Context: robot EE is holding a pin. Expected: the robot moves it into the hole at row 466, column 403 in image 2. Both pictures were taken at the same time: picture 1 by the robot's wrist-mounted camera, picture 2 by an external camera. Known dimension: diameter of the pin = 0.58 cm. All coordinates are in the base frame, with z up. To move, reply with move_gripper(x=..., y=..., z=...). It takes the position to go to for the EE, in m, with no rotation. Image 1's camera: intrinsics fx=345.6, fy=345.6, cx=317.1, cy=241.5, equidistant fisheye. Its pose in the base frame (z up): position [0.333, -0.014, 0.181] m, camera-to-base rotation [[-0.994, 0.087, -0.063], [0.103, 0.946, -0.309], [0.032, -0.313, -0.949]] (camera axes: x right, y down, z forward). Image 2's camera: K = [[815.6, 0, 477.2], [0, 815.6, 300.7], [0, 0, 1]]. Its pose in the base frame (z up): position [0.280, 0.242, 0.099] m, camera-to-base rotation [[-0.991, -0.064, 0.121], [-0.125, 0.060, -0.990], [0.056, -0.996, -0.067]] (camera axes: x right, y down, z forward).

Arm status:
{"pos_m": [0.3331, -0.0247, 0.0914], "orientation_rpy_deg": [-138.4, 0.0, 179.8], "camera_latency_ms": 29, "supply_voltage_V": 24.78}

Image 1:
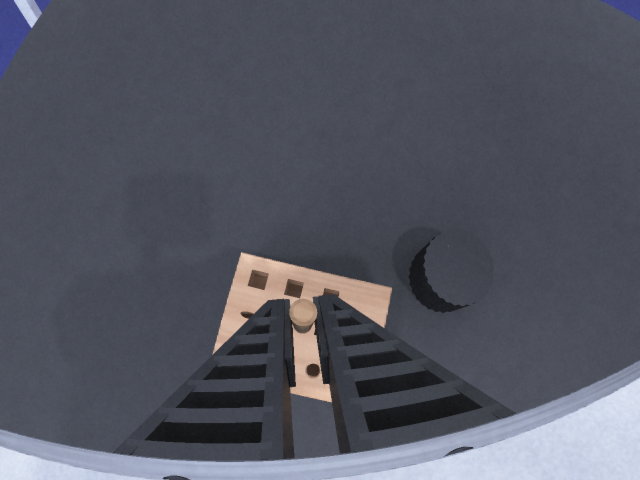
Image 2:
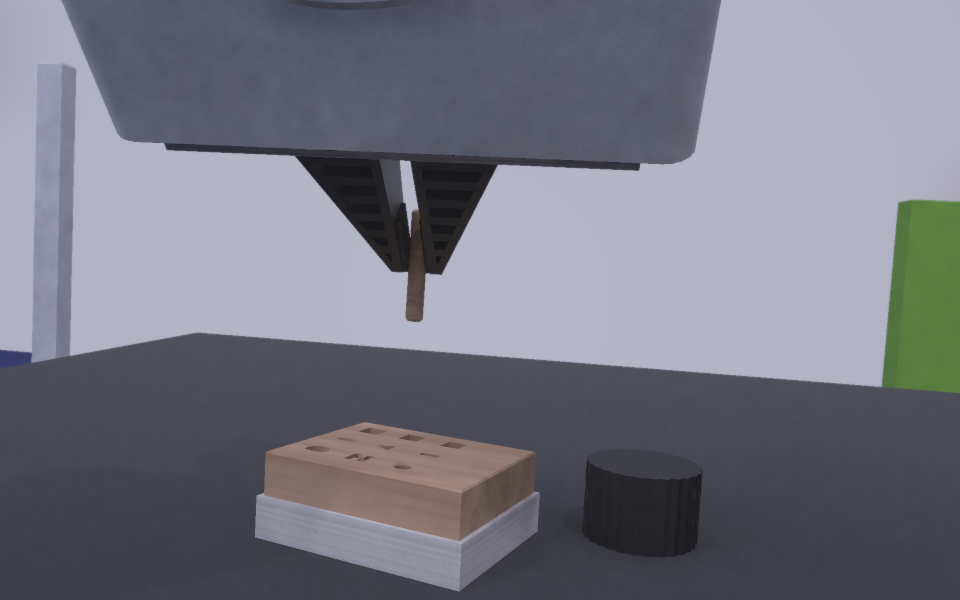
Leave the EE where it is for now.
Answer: move_gripper(x=0.3331, y=-0.0247, z=0.0914)

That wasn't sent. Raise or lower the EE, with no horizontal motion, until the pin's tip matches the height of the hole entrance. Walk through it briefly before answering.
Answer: Now at [0.3331, -0.0247, 0.0914]
Move by [0.0000, 0.0000, -0.0441]
x: 0.3331 + 0.0000 = 0.3331
y: -0.0247 + 0.0000 = -0.0247
z: 0.0914 - 0.0441 = 0.0473
Answer: move_gripper(x=0.3331, y=-0.0247, z=0.0473)

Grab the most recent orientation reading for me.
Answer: [-138.4, 0.0, 179.8]
